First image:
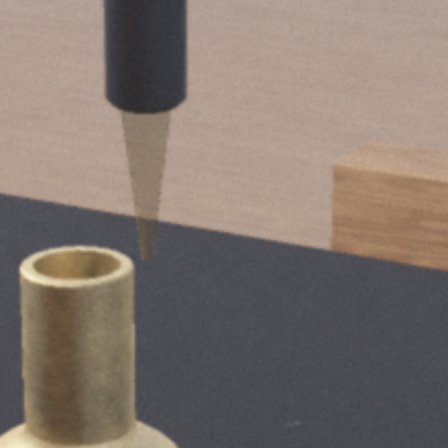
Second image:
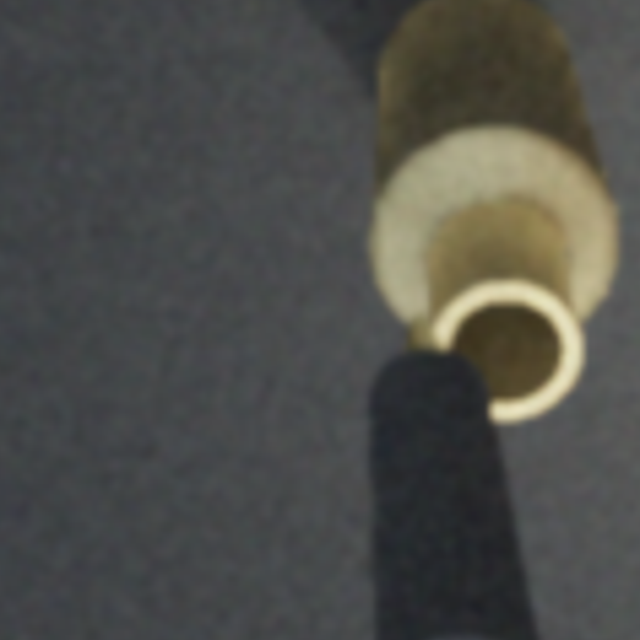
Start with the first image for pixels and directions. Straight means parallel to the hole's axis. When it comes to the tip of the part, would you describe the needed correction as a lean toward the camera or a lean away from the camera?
Toward
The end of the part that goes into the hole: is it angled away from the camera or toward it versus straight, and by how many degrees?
Away from the camera, 6°
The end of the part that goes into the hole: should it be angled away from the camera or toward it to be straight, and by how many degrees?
Toward the camera, 6°
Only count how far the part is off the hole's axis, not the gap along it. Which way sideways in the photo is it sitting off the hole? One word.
right
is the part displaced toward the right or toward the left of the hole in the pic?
toward the right
